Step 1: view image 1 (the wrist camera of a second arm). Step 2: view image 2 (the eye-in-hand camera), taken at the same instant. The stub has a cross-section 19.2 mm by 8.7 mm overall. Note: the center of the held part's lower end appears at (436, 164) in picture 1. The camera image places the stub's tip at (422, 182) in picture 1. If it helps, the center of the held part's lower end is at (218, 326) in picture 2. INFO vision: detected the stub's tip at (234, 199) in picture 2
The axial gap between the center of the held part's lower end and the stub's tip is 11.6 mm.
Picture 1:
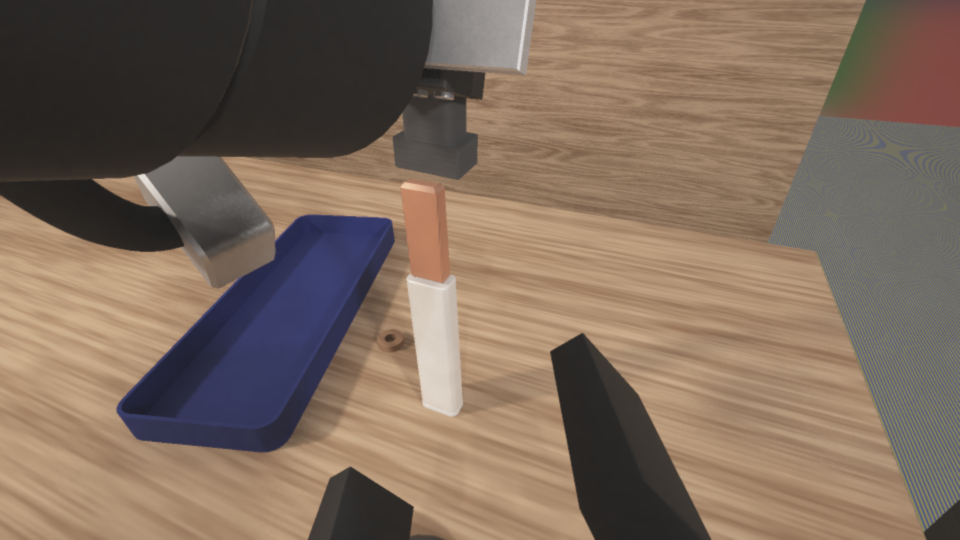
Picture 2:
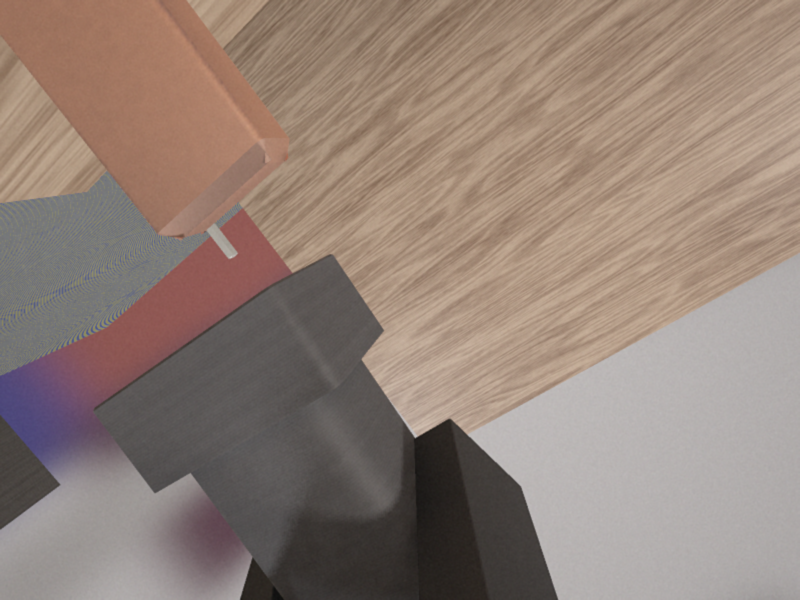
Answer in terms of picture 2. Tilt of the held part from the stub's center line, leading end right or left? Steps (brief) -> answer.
Leading end at (218, 326)
30 mm back along its center line: (350, 513)
If it were straight, that would be at (360, 506)
The difference has a component of 12.0 px left
At about 7.85 px/mm, that's 12.0 / 7.85 = 1.5 mm
Its back end leans asin(1.5 / 30) = 3° that way, so its leading end points right
So: Right
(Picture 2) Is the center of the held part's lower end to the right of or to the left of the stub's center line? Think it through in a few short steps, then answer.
Leading end at (218, 326), stub at (234, 199)
Gap along the axis ≈ 11.6 mm
Pushed straight on, it lands at (160, 253)
Its miss has a component of 91.6 px left
Scale that way ≈ 8.16 px/mm
Offset = 91.6 / 8.16 = 11.2 mm
So: Left
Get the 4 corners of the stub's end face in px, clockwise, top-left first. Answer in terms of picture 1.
(402, 182), (409, 177), (441, 183), (435, 188)
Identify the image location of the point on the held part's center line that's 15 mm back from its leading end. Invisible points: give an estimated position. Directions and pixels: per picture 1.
(435, 130)
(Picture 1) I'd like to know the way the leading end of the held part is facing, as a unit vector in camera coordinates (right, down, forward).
[-0.02, 0.80, 0.59]
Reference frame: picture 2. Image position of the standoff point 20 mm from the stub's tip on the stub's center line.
(330, 325)
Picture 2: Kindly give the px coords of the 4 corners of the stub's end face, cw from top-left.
(177, 241), (269, 159), (290, 157), (204, 233)
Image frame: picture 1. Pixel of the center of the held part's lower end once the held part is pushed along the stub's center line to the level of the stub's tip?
(438, 190)
